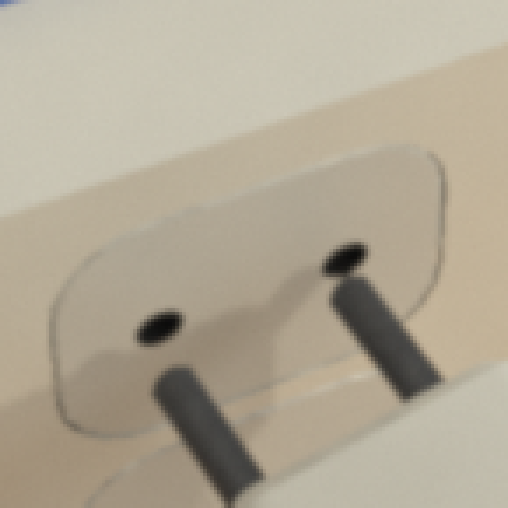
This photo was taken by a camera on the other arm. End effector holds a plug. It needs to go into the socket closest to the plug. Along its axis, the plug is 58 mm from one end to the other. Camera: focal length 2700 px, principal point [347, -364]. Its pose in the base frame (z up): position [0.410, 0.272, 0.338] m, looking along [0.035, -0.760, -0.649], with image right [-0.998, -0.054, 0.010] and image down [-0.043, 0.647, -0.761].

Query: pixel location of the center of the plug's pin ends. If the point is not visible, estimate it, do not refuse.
[258, 332]
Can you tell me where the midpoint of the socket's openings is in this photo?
[253, 294]
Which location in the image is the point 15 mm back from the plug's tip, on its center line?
[345, 453]
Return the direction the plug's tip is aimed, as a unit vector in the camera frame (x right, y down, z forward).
[-0.54, -0.55, 0.64]
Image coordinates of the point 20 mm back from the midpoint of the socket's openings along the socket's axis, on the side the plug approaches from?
[340, 464]
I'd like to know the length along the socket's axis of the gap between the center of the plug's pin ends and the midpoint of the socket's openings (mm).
5 mm
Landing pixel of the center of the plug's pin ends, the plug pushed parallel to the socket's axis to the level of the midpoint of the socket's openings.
[237, 290]
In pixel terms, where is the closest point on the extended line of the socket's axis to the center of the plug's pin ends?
[275, 336]
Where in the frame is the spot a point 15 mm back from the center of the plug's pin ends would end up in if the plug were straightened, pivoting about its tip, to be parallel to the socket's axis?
[324, 463]
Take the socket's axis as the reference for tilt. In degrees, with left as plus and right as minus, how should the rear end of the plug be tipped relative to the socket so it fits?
+8°
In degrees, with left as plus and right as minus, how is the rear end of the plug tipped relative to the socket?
-8°
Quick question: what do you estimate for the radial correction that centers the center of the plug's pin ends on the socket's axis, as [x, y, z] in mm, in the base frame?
[-1.4, -0.7, -1.5]
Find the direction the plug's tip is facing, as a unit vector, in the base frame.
[0.58, -0.81, 0.00]
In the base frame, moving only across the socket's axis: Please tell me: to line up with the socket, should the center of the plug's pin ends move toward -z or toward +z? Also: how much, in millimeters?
-z, 2 mm
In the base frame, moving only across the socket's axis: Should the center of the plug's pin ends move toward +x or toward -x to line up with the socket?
-x
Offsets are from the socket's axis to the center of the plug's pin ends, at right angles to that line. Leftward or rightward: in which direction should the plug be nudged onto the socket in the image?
Rightward
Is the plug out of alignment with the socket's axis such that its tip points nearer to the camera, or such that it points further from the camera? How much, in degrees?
nearer, 2°
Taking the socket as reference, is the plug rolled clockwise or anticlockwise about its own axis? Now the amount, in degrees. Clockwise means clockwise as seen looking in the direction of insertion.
0°
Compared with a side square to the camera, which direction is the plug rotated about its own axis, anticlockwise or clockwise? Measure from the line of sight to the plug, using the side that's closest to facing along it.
clockwise
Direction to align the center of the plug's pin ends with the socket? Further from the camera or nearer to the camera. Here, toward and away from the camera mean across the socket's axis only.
further
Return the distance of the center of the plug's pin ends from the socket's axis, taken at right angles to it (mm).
2 mm
